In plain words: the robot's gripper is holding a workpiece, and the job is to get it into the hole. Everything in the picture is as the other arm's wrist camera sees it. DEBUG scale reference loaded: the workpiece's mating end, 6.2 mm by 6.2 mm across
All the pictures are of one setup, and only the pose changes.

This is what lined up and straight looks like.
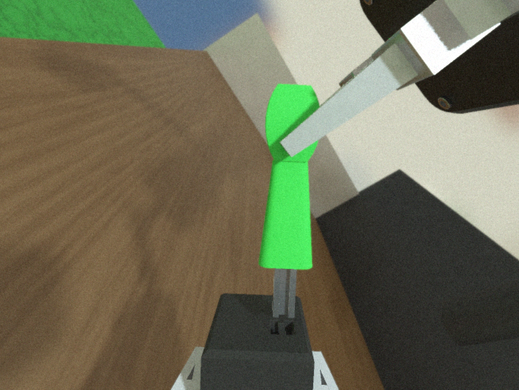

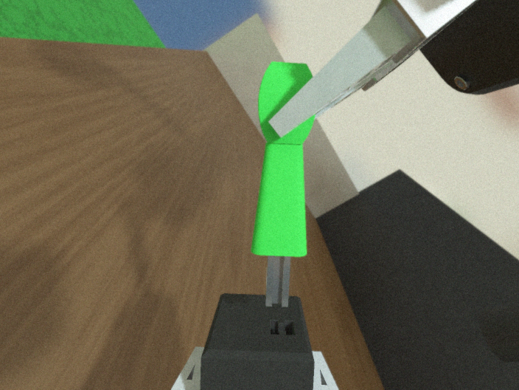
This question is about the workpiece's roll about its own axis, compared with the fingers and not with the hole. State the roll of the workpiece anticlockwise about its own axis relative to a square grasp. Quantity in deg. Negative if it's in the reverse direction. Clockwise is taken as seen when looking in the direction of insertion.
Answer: +8
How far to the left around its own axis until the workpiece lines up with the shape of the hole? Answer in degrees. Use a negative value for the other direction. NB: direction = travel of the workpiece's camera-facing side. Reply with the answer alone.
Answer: +1
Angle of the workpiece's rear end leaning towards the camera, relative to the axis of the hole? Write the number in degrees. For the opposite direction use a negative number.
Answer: +1
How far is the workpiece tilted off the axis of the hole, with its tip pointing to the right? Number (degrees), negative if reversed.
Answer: 0
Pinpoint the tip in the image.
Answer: (276, 301)
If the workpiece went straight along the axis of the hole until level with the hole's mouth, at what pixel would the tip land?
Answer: (274, 332)
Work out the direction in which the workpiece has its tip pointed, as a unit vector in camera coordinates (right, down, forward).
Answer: [-0.05, 1.00, 0.08]
